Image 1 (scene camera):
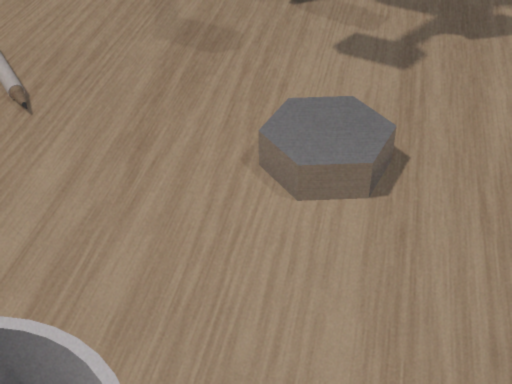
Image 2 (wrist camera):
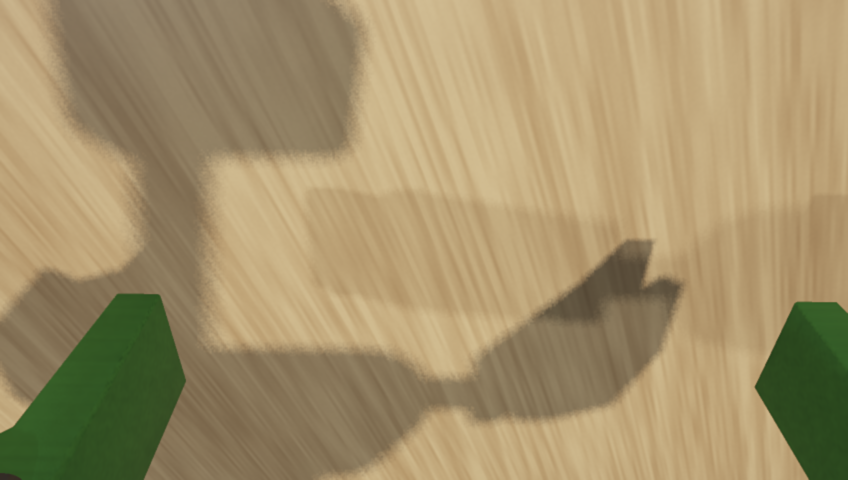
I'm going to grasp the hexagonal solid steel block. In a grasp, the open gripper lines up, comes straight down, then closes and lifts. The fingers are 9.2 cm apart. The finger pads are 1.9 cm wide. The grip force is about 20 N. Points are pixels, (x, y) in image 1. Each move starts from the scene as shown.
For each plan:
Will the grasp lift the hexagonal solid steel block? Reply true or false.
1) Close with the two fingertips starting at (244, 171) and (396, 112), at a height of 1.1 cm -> true
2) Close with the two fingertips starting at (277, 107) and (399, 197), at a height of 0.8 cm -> true
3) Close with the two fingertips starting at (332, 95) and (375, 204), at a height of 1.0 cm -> true
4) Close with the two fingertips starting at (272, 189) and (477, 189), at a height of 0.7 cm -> false
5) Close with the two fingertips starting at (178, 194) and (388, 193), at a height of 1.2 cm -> false
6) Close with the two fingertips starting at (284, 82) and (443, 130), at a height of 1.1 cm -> false
